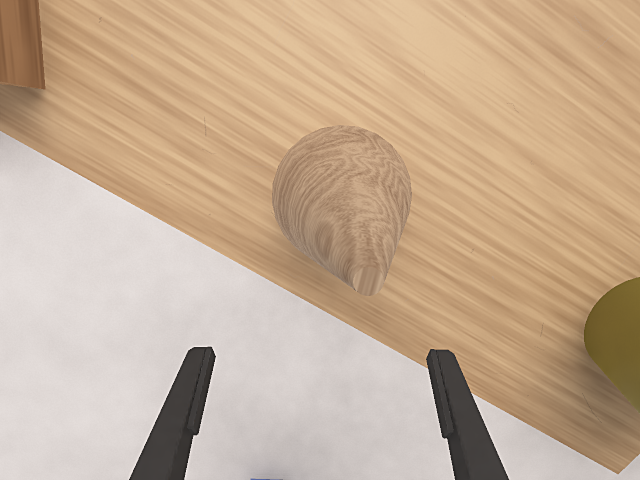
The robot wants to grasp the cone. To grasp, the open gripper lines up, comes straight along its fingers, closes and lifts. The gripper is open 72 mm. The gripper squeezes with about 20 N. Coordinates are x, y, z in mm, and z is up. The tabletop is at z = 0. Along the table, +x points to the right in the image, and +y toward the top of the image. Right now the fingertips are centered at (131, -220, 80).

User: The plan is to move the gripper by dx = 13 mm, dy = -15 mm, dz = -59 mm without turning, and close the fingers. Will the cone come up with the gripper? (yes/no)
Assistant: no
